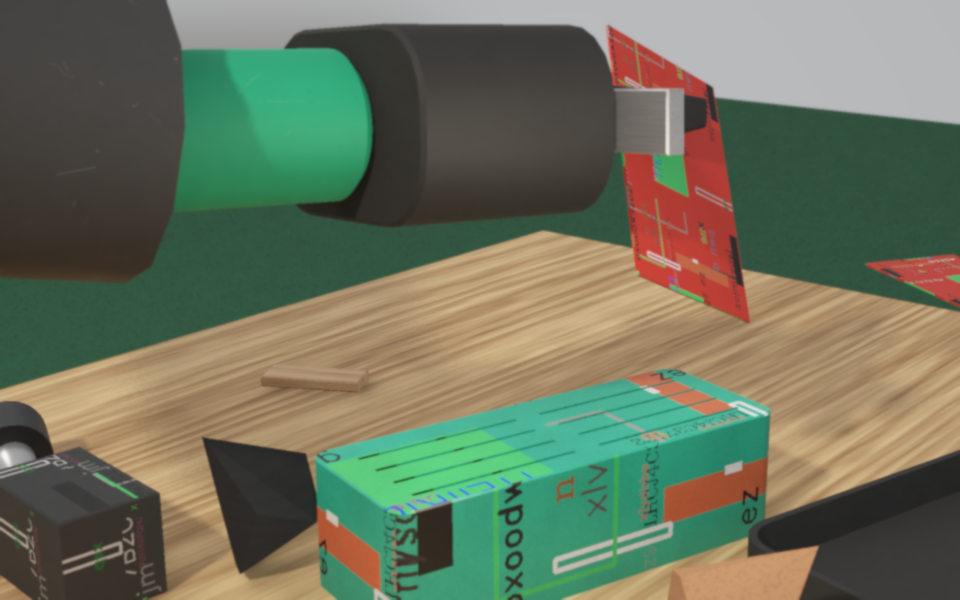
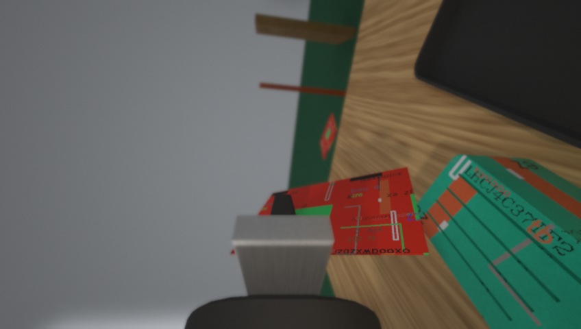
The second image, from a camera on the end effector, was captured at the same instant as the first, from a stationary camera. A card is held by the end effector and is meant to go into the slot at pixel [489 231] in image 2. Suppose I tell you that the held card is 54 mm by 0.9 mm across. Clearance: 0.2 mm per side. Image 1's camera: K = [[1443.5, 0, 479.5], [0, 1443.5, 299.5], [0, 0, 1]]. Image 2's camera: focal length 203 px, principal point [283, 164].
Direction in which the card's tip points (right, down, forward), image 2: [0.83, -0.23, -0.51]
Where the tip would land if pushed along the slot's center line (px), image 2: [497, 202]
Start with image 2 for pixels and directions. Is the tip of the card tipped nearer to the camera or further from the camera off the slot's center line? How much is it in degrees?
Nearer, 41°
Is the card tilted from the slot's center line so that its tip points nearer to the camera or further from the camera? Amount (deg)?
Nearer, 41°
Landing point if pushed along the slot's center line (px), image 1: [691, 423]
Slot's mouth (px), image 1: [649, 415]
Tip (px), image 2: [415, 199]
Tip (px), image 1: [695, 300]
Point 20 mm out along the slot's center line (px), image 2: [449, 230]
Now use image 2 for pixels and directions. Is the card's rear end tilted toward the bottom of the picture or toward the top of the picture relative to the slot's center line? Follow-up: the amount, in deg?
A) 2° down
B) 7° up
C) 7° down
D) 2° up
C
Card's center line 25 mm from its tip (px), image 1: [685, 225]
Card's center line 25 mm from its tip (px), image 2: [353, 206]
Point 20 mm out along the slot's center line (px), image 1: [651, 353]
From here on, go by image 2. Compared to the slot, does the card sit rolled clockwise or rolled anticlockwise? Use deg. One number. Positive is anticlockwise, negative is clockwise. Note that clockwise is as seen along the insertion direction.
13
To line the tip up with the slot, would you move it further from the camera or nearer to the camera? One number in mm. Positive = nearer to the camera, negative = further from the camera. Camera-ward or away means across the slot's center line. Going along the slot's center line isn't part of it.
-5
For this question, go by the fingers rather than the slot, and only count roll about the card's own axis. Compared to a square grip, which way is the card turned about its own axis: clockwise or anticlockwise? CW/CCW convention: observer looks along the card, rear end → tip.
Anticlockwise
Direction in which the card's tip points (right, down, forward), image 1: [0.06, 0.90, -0.42]
